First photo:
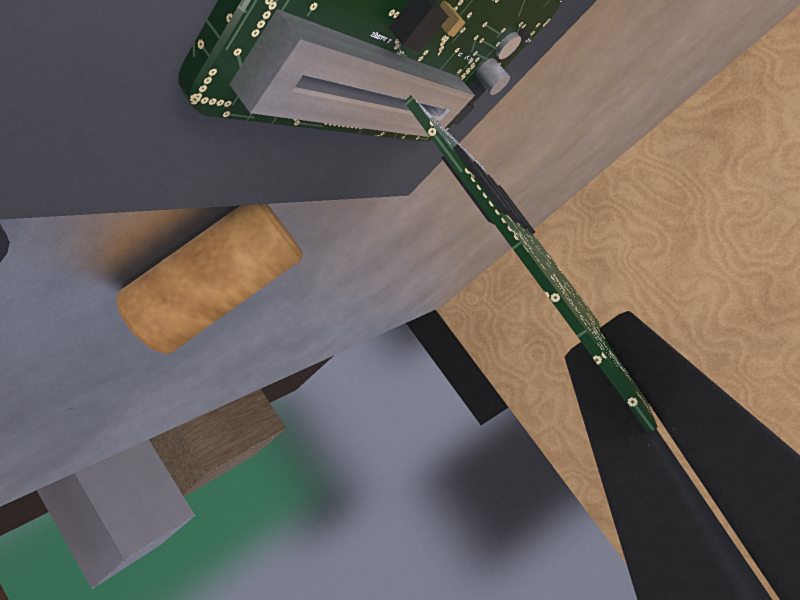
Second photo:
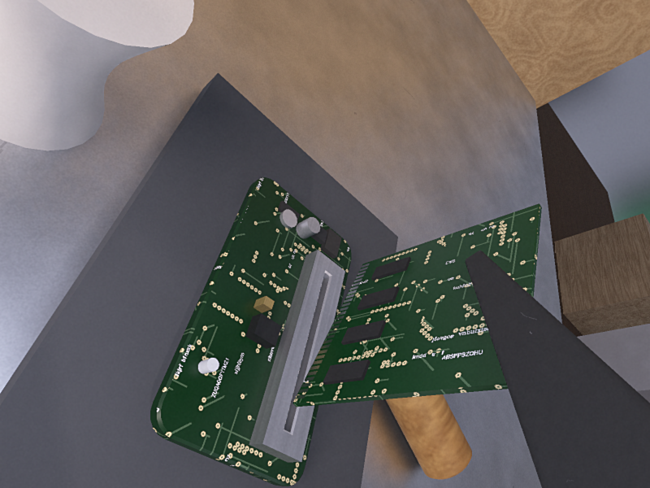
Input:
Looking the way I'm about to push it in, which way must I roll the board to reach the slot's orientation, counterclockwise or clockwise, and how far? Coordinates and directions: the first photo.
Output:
Counterclockwise, 14°.
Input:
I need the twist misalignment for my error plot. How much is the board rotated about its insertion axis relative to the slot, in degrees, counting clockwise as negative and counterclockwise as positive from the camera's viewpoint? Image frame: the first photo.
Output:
-14°
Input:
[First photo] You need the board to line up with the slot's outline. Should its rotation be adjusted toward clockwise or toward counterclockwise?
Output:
It should be adjusted toward counterclockwise.
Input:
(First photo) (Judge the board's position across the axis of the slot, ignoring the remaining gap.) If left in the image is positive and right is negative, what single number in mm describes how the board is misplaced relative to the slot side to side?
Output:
-5.8 mm
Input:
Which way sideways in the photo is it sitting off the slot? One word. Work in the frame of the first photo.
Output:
right
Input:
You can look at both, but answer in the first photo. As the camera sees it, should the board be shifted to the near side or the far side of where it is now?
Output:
the far side
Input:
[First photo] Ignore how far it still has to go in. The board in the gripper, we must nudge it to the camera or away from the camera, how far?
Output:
Away from the camera, 2.1 mm.
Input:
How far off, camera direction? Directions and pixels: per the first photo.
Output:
2.1 mm too close to the camera.
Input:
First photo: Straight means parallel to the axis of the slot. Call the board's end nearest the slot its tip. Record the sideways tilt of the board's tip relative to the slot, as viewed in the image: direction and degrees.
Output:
Right, 2°
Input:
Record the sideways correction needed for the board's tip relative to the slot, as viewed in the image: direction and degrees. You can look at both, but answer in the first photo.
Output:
Left, 2°
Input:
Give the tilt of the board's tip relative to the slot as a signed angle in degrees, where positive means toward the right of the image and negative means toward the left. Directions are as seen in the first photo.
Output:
+2°
